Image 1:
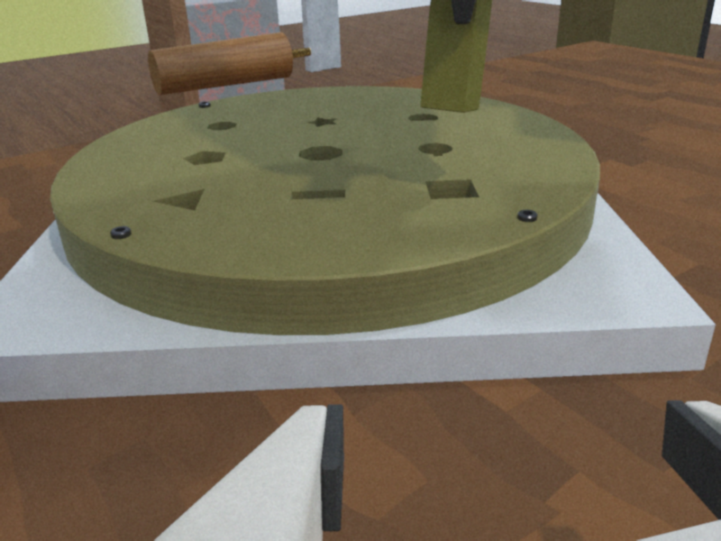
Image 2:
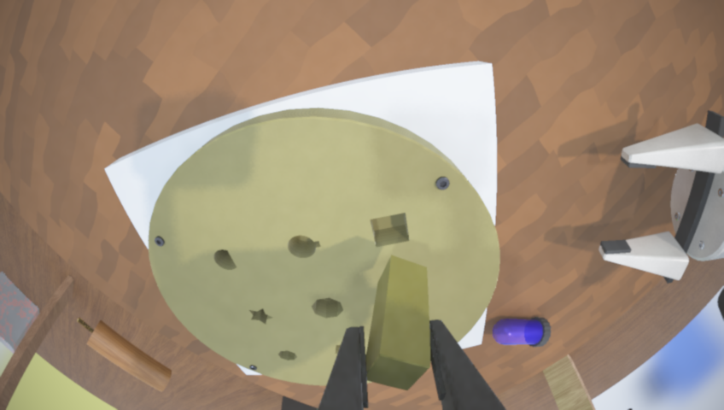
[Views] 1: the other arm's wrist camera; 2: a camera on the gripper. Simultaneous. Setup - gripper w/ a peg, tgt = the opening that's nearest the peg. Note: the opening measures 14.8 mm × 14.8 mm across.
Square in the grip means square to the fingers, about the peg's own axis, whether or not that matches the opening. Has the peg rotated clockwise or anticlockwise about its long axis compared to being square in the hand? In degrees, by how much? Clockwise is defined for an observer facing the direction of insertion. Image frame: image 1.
22° clockwise
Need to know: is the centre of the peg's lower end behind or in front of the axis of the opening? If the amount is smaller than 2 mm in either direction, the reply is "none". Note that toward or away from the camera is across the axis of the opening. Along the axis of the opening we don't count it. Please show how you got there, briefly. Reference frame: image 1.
Image 1: tip at [449, 108], opening at [451, 189]
Image 2: tip at [401, 274], opening at [390, 230]
Let g be the gap along the axis, d the offset away from image 1's camera, and s the offset to the right in image 1
s ≈ -1.3 mm
In image 1 it looks 23.3 mm out along the axis: 0.93 g + 0.38 d = 23.3
In image 2 it looks 1.0 mm across the axis (right is positive): -0.98 d + 0.17 s = 1.0
Solving: g = 25.6 mm, d = -1.2 mm
=> none
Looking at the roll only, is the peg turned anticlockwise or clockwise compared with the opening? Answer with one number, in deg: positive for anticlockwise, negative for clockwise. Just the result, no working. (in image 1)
-30
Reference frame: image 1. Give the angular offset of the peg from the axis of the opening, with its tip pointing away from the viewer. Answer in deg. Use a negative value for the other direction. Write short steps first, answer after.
If it were straight, the peg would be seen about 74° from end-on
It's seen about 85° from end-on
Its tail end leans 85 - 74 = 11° away from the viewer, so its tip points toward the viewer
=> -11
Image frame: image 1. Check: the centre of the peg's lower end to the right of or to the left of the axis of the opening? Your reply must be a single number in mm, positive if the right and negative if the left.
-1.3
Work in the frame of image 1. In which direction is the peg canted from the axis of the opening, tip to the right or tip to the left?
left
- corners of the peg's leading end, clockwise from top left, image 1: [420, 107], [437, 105], [478, 110], [463, 113]
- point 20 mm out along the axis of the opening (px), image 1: [453, 126]
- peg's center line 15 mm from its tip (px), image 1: [455, 55]
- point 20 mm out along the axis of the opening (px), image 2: [396, 261]
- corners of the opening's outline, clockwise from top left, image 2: [369, 219], [405, 212], [409, 240], [376, 247]
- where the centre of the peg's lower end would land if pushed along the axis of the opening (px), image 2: [393, 232]
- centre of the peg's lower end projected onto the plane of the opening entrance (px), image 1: [447, 190]
